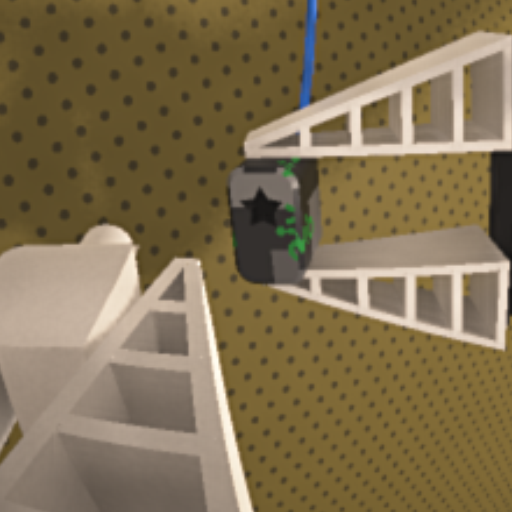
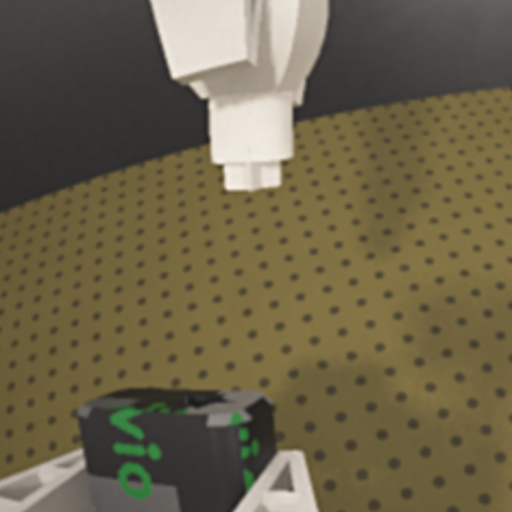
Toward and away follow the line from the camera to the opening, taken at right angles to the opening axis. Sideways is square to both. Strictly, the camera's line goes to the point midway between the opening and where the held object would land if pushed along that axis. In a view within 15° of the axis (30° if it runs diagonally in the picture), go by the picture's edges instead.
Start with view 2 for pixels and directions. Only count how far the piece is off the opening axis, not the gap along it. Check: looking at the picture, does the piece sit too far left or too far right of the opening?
Too far right

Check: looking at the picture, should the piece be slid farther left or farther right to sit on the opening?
Farther left

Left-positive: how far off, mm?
-11 mm

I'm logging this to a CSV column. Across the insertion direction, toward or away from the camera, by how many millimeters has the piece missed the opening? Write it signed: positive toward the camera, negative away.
-20

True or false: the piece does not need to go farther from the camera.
True

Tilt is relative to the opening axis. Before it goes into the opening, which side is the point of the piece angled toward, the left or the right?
It's angled toward the right.

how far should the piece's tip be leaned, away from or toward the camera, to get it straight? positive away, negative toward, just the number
-19.1°
